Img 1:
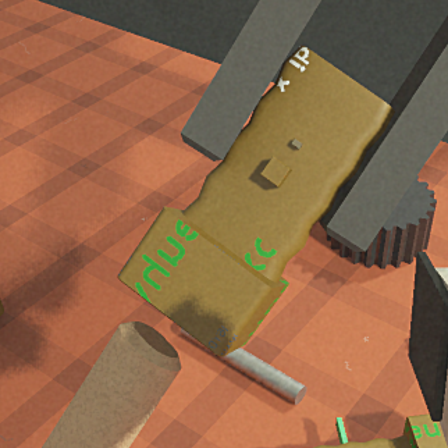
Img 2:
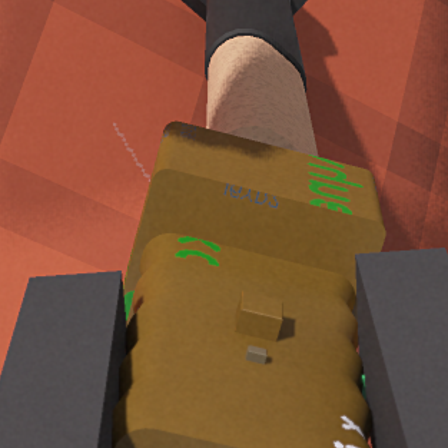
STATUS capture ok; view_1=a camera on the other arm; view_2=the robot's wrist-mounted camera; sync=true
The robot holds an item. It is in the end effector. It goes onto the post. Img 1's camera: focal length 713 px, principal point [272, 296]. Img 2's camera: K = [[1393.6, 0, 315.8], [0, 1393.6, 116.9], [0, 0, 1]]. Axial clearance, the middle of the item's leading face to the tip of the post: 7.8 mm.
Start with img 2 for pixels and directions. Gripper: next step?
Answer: Roll the item 27.3° clockwise, as seen from its tail end. Shift the item 2.4 mm to the right and 2.3 mm toward the viewer. Then slide it straight on.
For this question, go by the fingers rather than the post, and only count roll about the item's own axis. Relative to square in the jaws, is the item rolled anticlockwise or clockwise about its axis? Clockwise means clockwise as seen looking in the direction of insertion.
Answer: Clockwise
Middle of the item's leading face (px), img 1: [184, 312]
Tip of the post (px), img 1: [155, 339]
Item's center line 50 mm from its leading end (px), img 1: [320, 118]
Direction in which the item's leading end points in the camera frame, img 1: [-0.58, 0.80, 0.16]
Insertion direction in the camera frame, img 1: [-0.55, 0.81, 0.18]
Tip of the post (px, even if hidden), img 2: [265, 186]
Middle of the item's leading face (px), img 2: [249, 225]
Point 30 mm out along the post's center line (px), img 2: [273, 278]
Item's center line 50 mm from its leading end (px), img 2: [243, 429]
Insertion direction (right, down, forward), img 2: [-0.07, -0.30, 0.95]
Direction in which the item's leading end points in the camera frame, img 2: [-0.03, -0.31, 0.95]
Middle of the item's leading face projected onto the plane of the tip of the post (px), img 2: [248, 204]
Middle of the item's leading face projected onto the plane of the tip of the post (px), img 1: [165, 341]
